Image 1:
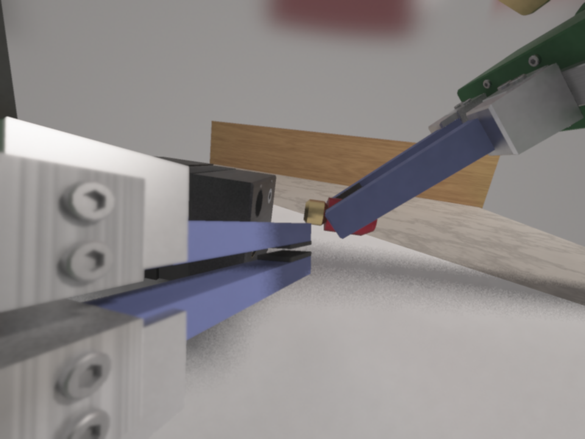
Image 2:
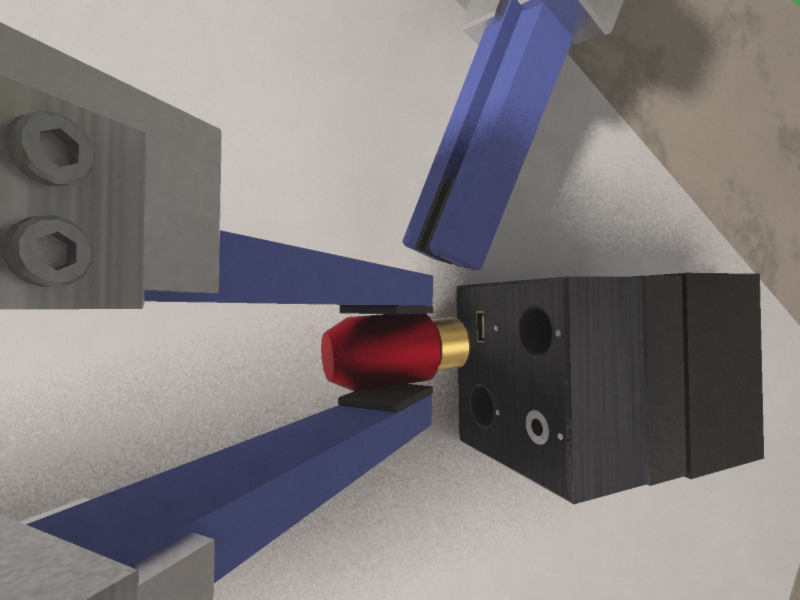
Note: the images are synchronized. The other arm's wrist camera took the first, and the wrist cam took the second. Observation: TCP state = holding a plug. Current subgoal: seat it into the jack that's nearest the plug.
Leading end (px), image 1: (304, 211)
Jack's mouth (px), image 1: (259, 203)
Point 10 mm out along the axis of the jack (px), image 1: (274, 205)
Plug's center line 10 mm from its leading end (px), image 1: (320, 213)
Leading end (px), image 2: (461, 341)
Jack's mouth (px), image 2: (534, 331)
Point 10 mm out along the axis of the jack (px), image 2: (511, 332)
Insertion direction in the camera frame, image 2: [0.92, -0.02, 0.39]
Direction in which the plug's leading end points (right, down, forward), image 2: [0.91, -0.06, 0.40]
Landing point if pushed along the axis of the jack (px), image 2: (533, 336)
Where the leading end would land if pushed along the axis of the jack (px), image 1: (259, 204)
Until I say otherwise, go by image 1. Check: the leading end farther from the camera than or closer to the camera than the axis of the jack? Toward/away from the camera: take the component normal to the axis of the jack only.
Farther
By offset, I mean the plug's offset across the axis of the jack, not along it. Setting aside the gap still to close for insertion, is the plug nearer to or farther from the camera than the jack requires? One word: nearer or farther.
farther
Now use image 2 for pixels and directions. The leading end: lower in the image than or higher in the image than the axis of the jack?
Lower
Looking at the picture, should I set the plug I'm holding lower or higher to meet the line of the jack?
higher
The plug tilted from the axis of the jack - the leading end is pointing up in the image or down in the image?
Up
